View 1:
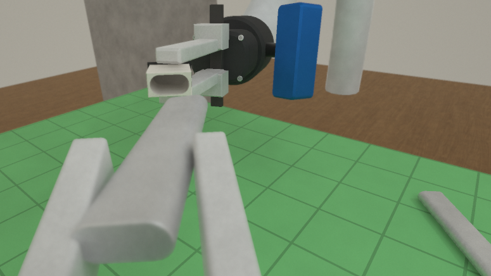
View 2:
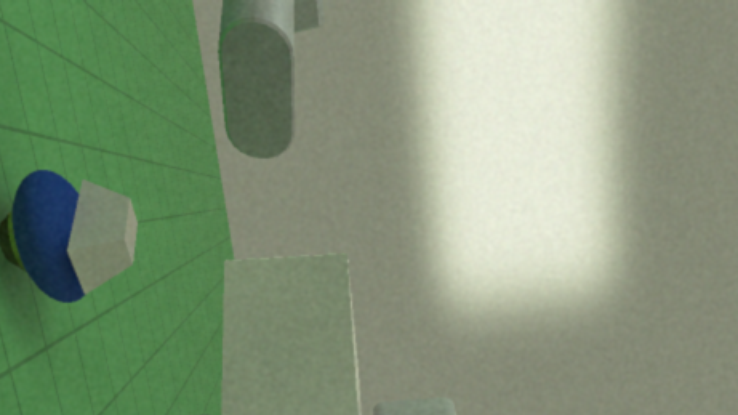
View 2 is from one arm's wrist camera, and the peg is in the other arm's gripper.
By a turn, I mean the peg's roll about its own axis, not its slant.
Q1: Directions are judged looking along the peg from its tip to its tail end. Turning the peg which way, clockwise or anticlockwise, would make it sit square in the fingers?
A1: anticlockwise
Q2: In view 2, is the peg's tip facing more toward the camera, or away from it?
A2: toward
